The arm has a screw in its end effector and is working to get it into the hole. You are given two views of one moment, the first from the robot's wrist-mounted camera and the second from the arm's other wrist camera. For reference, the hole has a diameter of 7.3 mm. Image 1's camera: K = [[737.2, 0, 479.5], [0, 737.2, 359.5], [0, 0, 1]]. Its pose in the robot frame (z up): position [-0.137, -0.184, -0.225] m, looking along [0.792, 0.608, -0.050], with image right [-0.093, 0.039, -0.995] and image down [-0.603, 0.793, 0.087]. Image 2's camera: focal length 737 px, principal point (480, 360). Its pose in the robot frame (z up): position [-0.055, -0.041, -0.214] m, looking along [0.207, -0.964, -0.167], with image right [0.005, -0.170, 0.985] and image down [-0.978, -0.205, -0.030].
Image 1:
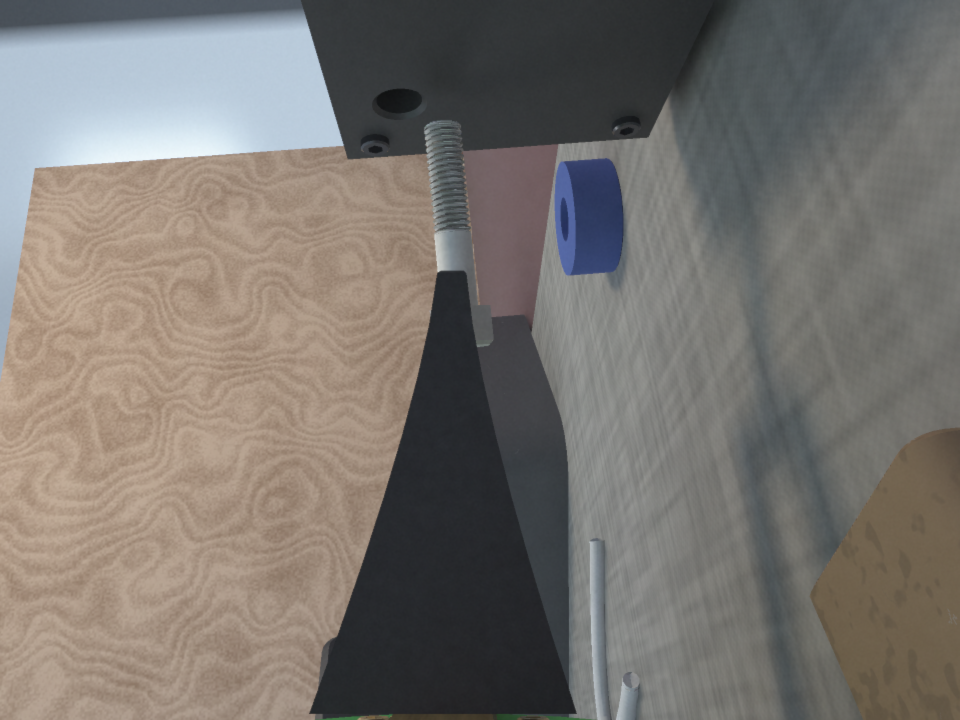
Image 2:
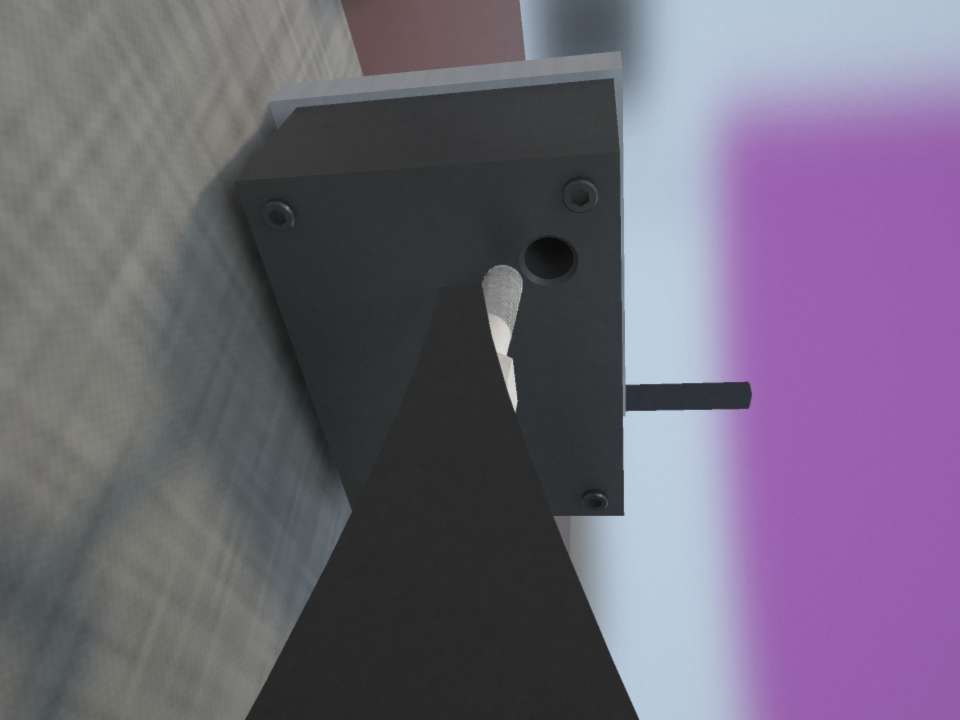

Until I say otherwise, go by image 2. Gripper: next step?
Swing the screw's tail end 2 degrees right and 11 degrees away from the camera, pivoting on its tip. Shift the screw 6.3 mm right and 1.7 mm toward the camera. Then slide it straight in.
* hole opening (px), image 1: (399, 104)
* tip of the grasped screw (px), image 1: (442, 126)
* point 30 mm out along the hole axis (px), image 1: (413, 282)
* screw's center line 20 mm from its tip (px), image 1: (454, 251)
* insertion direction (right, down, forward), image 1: [-0.10, -0.97, 0.22]
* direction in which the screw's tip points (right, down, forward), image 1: [-0.10, -0.99, 0.04]
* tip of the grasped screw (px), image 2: (503, 283)
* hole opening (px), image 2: (548, 261)
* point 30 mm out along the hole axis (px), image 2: (538, 394)
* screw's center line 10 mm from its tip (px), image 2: (494, 311)
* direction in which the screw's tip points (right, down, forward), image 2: [0.14, -0.47, 0.87]
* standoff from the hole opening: 4.6 mm
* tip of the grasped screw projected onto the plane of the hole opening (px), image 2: (505, 266)
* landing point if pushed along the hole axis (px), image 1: (439, 100)

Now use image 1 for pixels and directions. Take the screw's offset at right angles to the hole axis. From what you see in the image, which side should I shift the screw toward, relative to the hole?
The left
